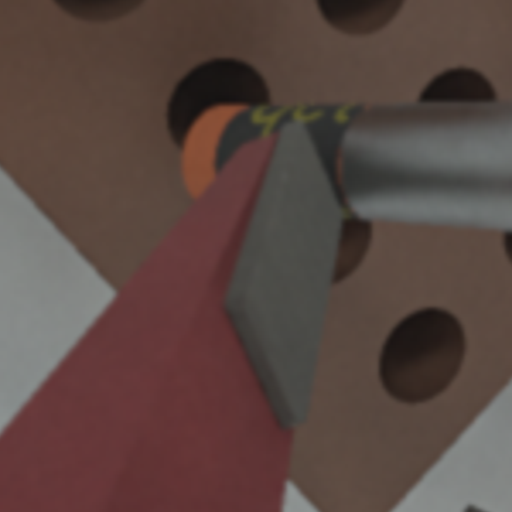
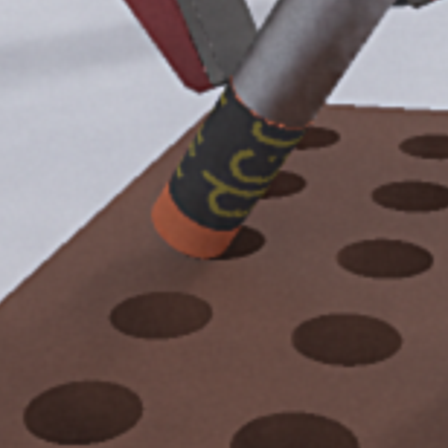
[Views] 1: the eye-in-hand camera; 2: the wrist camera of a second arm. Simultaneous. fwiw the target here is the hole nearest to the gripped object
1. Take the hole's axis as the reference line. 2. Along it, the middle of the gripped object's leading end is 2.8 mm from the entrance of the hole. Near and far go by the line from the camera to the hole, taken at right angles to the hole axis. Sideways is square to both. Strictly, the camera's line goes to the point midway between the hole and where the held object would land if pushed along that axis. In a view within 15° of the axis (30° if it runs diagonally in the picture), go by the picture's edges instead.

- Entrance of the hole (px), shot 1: (219, 109)
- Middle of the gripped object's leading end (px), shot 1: (218, 156)
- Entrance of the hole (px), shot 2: (220, 241)
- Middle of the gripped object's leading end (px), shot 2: (188, 228)
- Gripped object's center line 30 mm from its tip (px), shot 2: (304, 46)
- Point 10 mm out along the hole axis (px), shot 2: (217, 168)
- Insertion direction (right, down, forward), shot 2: [0.06, 0.91, 0.41]
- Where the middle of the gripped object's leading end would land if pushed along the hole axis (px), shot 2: (189, 248)
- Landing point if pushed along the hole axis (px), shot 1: (214, 147)
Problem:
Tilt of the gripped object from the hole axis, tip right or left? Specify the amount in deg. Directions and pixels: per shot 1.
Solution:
Left, 33 deg
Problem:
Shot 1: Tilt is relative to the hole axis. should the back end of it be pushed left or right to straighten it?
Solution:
left
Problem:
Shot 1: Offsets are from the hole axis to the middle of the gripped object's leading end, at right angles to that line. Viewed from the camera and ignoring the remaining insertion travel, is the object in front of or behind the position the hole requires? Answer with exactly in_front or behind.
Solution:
behind
